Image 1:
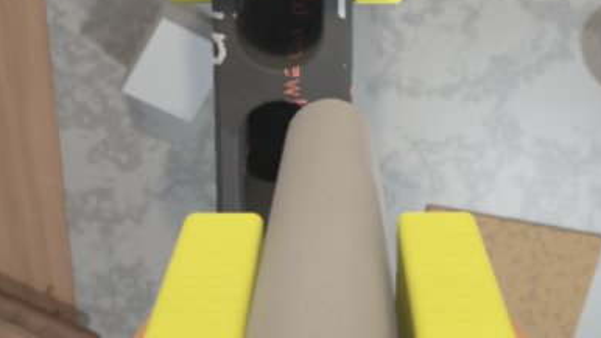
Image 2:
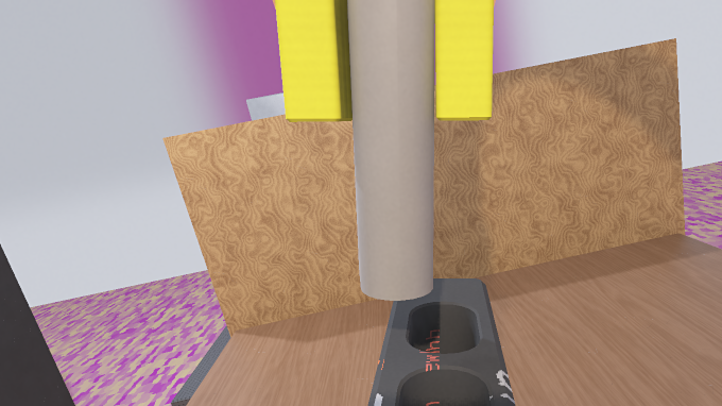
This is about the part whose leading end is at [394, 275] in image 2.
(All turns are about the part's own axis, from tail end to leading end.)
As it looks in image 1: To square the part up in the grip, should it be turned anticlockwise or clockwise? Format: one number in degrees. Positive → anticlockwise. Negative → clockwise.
-10
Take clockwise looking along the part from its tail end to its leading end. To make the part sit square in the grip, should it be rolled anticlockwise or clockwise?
clockwise
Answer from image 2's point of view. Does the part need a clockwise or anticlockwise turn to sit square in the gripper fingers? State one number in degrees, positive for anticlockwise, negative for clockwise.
-10
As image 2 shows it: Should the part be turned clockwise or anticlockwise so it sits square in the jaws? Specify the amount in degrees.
10° clockwise
